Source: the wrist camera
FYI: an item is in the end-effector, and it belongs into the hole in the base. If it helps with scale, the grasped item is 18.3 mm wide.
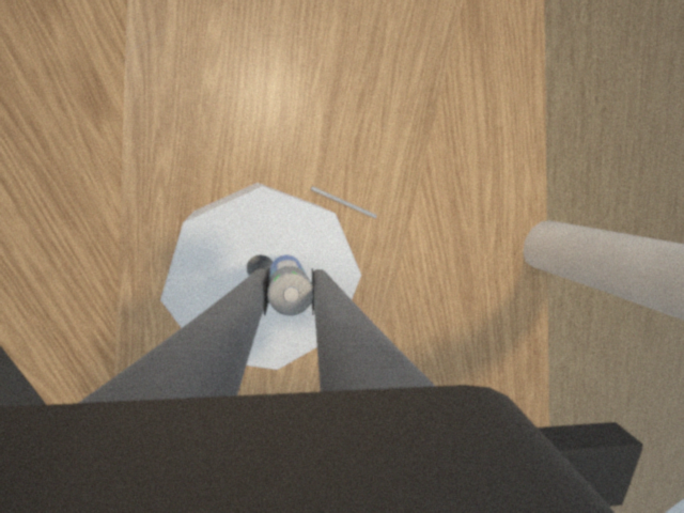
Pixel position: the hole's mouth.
[260, 267]

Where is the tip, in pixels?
[286, 269]

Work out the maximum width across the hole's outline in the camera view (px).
28 px

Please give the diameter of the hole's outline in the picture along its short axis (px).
26 px

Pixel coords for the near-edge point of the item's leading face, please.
[281, 255]

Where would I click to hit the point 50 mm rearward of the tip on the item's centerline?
[289, 286]

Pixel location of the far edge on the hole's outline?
[264, 279]

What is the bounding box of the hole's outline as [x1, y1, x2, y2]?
[246, 254, 274, 280]

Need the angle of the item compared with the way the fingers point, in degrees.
10°

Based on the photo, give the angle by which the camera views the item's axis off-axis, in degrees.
9°

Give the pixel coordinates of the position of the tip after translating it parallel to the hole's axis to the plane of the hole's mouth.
[278, 253]

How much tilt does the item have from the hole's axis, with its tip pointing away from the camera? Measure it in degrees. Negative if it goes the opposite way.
11

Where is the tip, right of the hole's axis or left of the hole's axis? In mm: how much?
Right, 15.2 mm

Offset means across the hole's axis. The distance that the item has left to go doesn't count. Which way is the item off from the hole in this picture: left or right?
right

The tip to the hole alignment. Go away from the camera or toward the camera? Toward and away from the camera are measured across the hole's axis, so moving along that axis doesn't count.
Away

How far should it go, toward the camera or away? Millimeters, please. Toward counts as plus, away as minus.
-5.5 mm

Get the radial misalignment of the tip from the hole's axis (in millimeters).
16.2 mm
